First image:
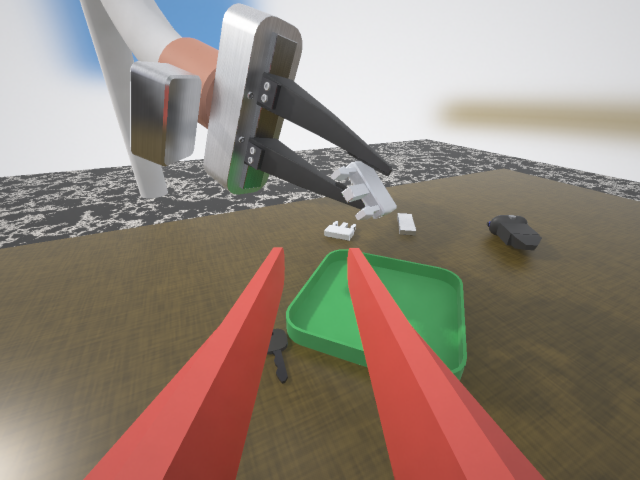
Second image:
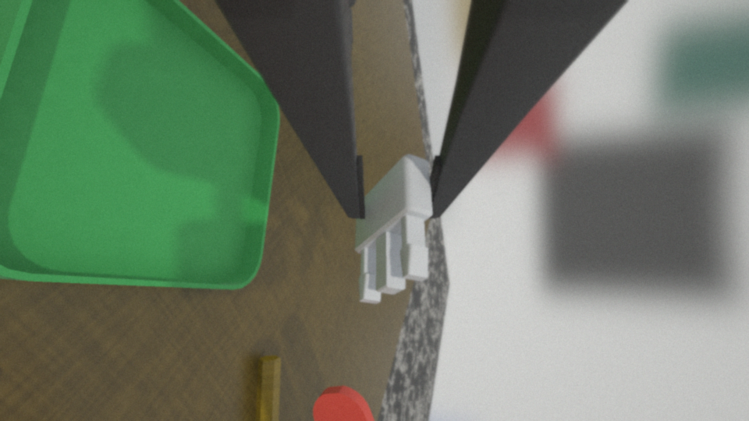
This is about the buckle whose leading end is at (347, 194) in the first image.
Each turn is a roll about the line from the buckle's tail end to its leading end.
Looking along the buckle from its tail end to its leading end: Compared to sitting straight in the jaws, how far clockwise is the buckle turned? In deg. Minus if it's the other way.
-28
